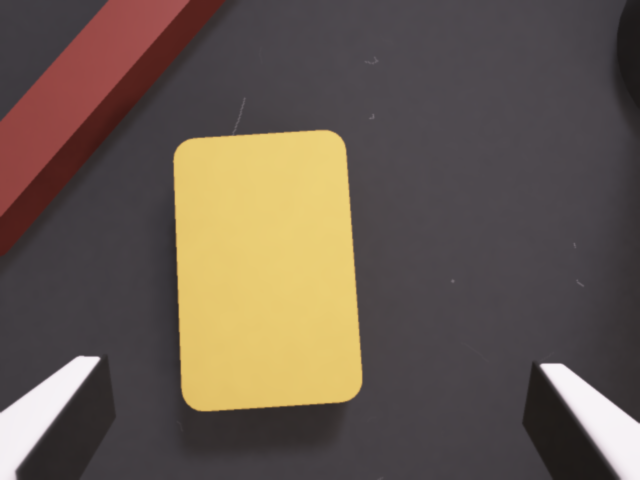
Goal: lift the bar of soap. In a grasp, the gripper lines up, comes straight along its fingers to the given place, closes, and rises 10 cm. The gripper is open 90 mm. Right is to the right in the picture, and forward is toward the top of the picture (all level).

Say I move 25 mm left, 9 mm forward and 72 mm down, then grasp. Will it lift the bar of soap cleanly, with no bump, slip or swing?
Yes

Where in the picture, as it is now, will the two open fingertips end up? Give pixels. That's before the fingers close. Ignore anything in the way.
(123, 324) and (374, 328)

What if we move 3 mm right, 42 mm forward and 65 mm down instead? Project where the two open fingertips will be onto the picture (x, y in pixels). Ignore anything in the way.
(200, 232) and (457, 236)

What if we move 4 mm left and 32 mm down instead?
(144, 366) and (467, 371)
